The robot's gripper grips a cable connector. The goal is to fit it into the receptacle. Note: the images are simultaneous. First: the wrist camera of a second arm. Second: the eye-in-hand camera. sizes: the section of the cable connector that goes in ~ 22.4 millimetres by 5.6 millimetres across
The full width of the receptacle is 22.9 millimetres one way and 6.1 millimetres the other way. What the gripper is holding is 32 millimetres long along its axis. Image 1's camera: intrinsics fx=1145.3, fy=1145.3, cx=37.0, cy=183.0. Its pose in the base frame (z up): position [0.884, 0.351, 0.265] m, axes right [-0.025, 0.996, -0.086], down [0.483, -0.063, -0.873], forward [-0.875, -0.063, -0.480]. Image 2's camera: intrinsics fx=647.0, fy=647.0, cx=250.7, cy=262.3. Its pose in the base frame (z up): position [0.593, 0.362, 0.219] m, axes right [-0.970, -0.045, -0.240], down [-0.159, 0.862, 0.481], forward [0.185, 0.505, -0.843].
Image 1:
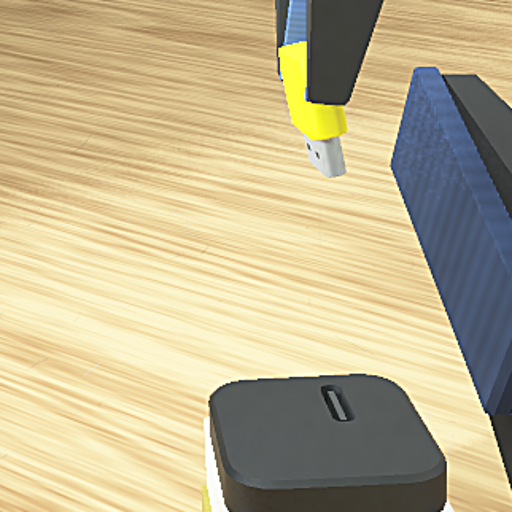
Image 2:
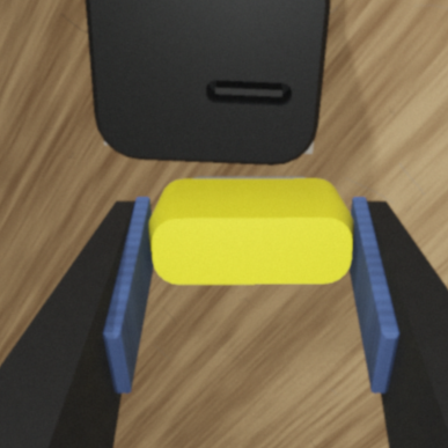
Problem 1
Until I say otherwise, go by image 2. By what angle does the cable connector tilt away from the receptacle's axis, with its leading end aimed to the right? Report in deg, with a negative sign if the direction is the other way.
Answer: -1

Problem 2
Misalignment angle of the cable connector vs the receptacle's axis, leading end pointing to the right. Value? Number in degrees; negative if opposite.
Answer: -1

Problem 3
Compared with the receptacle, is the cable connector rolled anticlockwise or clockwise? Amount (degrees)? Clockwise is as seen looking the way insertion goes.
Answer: Anticlockwise, 3°

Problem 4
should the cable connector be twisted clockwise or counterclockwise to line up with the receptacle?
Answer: clockwise

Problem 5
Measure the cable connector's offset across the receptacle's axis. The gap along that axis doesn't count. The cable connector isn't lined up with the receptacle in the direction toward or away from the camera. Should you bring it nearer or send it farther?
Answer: Farther

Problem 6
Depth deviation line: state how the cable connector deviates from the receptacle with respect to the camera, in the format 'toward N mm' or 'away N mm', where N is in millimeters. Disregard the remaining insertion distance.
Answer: toward 1.7 mm

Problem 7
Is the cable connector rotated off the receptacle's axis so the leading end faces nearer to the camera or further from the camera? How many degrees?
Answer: Further, 10°
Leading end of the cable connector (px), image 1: [327, 166]
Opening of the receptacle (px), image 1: [337, 402]
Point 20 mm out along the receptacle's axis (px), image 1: [336, 335]
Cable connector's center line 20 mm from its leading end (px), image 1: [312, 94]
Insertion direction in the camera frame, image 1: [0.08, 0.96, 0.26]
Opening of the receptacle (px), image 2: [248, 93]
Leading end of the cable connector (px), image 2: [249, 192]
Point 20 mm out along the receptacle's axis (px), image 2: [248, 116]
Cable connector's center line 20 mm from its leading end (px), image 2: [250, 225]
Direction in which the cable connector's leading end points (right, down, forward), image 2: [-0.02, -0.34, 0.94]
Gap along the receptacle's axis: 67.9 mm
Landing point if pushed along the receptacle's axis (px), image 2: [249, 86]
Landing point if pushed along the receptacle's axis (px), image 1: [330, 402]

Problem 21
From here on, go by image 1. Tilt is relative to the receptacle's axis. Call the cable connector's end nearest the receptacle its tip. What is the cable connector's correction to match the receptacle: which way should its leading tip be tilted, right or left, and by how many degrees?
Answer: Left, 10 degrees

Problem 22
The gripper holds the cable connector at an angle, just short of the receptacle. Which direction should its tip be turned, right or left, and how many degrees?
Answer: Left, 10 degrees
